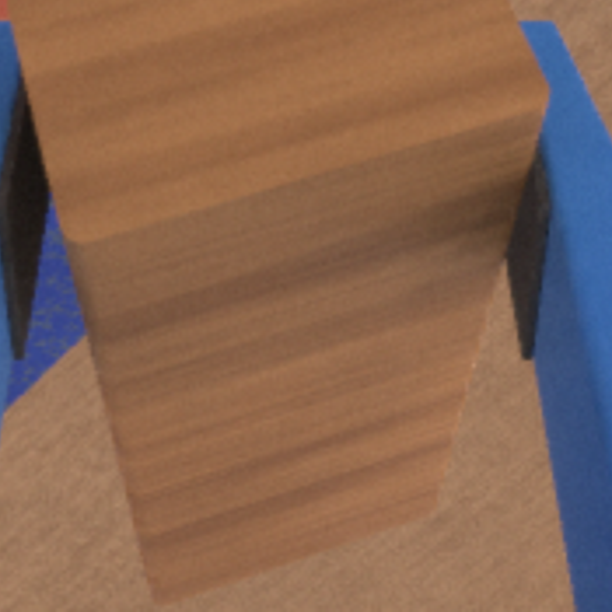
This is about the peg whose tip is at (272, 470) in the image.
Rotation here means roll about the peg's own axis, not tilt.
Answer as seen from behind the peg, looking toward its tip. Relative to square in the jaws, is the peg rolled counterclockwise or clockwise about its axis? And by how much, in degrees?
Counterclockwise, 17°
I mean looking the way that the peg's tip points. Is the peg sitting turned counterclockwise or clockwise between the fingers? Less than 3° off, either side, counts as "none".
Counterclockwise
